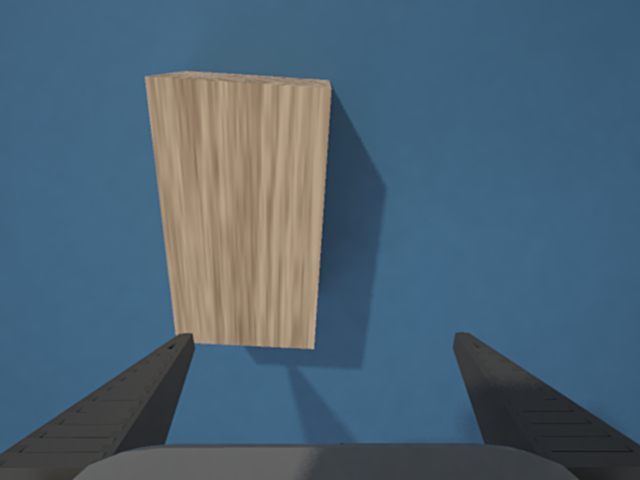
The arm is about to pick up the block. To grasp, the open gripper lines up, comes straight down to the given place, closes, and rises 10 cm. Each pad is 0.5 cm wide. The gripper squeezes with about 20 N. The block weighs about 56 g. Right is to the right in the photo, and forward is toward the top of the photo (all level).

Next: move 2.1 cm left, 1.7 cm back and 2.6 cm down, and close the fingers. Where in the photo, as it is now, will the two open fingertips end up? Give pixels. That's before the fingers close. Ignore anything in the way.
(162, 331) and (364, 330)

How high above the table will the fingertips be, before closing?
1.4 cm

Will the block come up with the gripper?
No.
